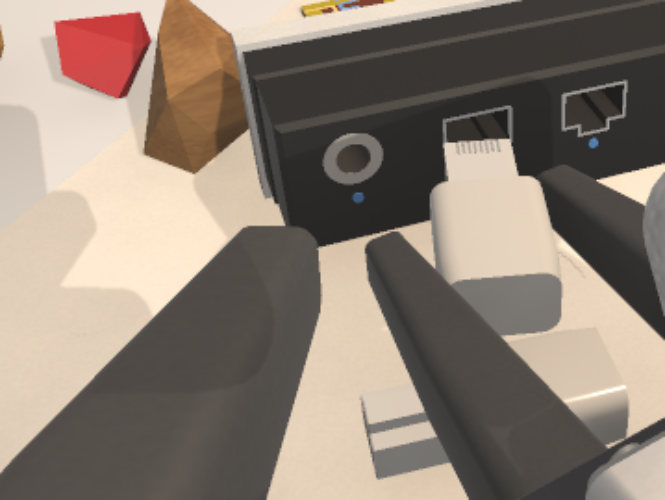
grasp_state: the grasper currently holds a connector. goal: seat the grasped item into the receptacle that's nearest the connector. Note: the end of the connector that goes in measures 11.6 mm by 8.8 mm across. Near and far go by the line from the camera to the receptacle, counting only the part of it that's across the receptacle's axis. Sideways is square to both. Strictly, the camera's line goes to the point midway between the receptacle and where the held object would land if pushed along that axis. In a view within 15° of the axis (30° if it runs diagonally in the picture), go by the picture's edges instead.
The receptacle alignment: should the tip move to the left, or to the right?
right

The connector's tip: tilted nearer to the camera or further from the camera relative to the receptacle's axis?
further

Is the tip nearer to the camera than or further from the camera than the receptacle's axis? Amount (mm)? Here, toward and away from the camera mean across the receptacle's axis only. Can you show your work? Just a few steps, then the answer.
Tip at (477, 155), receptacle at (478, 131)
Gap along the axis ≈ 9.2 mm
Pushed straight in, it lands at (460, 128)
Its miss has a component of 11.8 px nearer to the camera
Scale that way ≈ 4.33 px/mm
Offset = 11.8 / 4.33 = 2.7 mm
=> nearer, 2.7 mm

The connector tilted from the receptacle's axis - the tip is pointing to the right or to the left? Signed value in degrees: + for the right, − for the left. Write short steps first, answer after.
Tip at (477, 155)
30 mm back along its center line: (496, 266)
If it were straight, that would be at (541, 259)
The difference has a component of 41.2 px to the left
At about 6.49 px/mm, that's 41.2 / 6.49 = 6.3 mm
Its back end leans asin(6.3 / 30) = 12° that way, so its tip points to the right
=> 12

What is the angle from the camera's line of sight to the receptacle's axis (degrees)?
38 degrees

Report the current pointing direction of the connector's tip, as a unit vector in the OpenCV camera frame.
[-0.13, -0.59, 0.80]
